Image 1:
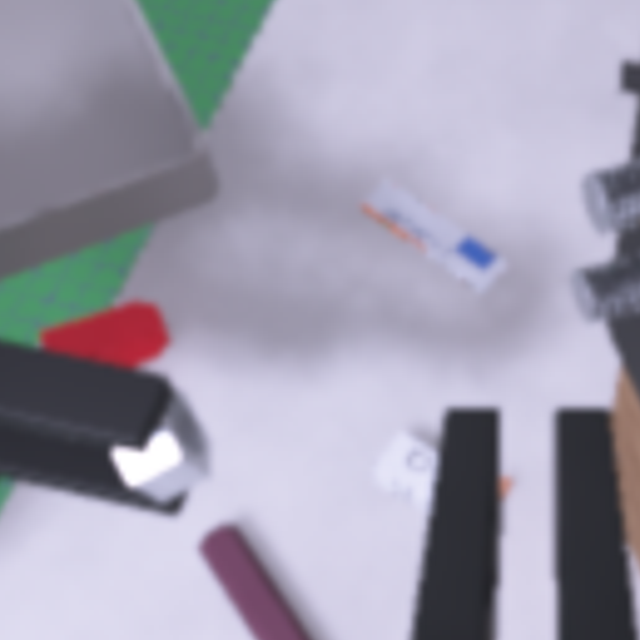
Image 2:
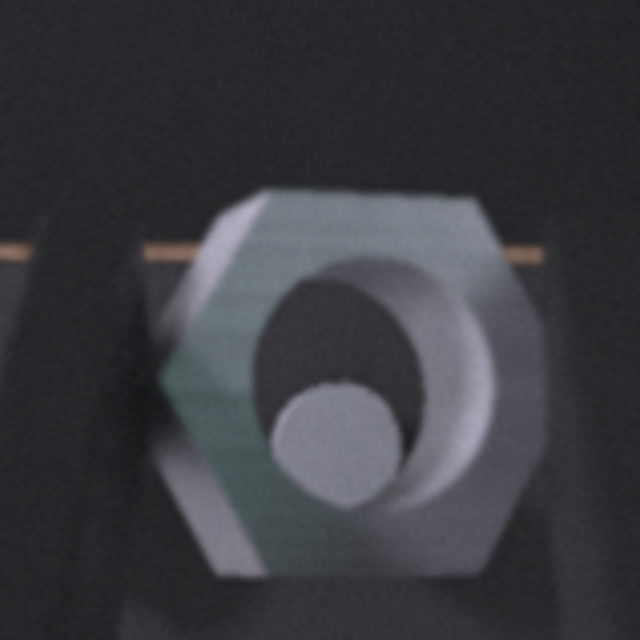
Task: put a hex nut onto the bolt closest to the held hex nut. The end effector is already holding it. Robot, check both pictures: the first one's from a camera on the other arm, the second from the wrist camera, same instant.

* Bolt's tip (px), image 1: [581, 298]
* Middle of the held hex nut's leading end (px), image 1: [183, 424]
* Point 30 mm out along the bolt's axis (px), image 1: [439, 341]
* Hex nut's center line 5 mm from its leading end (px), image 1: [159, 436]
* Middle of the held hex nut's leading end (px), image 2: [315, 394]
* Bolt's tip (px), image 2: [336, 447]
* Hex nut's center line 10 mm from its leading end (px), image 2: [372, 382]
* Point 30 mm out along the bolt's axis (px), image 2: [335, 440]
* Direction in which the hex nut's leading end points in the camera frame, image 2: [-0.31, 0.20, 0.93]
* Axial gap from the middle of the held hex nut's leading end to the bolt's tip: 80.4 mm
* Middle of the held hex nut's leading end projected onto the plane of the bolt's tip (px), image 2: [327, 432]
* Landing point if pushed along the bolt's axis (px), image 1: [584, 301]
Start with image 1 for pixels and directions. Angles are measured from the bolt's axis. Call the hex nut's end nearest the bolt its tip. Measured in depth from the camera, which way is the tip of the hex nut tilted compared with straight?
Toward the camera
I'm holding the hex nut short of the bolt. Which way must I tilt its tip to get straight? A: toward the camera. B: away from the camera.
B
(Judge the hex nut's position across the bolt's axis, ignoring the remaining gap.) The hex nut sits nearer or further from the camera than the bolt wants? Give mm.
Nearer, 1.4 mm.
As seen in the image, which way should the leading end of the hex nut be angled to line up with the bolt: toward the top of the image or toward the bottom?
bottom
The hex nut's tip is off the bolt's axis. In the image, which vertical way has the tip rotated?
Up
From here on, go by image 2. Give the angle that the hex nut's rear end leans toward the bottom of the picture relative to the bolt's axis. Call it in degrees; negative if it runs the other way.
-1
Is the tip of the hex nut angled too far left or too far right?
Too far left
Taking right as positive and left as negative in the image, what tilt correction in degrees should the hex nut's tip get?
18°
